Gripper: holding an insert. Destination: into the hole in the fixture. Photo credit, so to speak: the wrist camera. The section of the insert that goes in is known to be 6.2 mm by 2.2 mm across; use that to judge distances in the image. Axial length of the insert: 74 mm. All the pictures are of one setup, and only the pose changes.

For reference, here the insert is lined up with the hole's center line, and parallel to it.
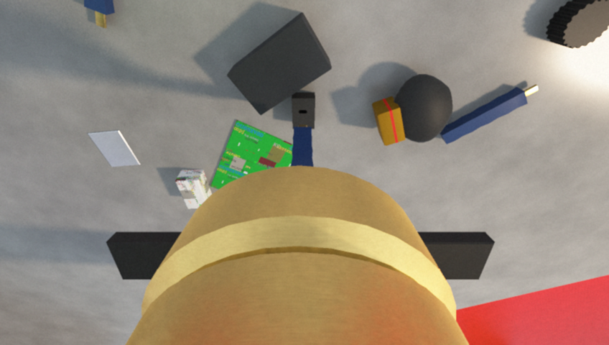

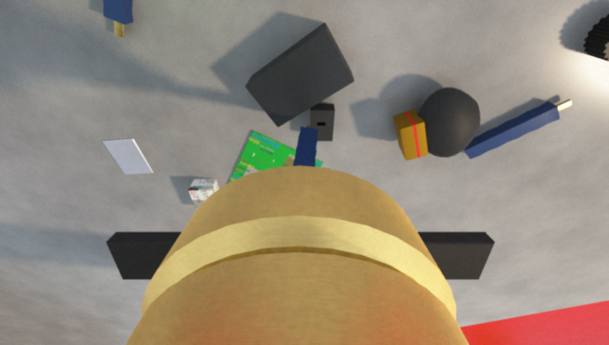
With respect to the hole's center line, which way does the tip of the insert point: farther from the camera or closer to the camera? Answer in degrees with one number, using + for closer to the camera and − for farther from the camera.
-1
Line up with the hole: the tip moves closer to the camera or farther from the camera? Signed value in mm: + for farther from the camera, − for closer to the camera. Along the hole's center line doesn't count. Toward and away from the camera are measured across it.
3.5
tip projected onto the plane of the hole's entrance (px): (309, 120)
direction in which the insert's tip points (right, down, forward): [0.08, -0.61, 0.79]

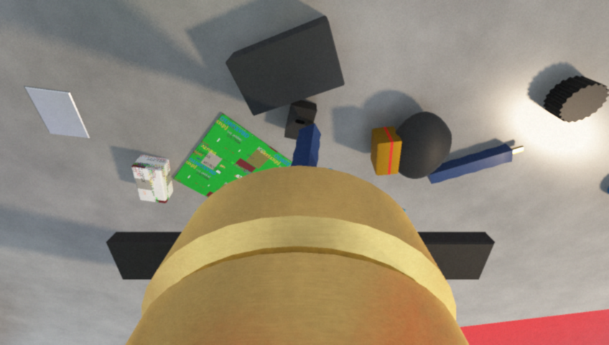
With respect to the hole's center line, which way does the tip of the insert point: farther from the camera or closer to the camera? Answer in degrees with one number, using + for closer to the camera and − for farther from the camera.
1
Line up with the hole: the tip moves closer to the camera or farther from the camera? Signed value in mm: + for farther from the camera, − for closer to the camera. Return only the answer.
-1.8
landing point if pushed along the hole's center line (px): (311, 124)
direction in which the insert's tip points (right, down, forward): [0.11, -0.64, 0.76]

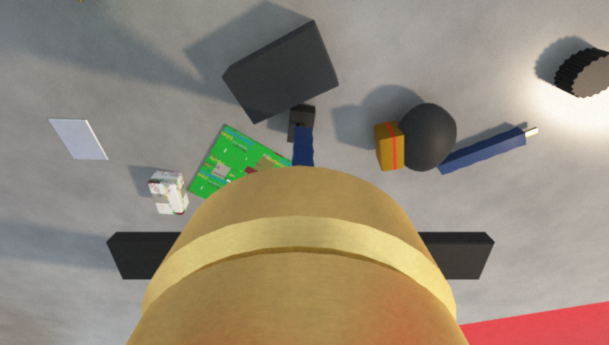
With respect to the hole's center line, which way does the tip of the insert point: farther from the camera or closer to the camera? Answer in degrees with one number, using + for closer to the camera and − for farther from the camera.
0
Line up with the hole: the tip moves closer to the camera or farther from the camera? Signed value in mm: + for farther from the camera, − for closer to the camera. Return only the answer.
0.7
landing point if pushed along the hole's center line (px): (303, 124)
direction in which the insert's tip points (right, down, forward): [0.01, -0.63, 0.78]
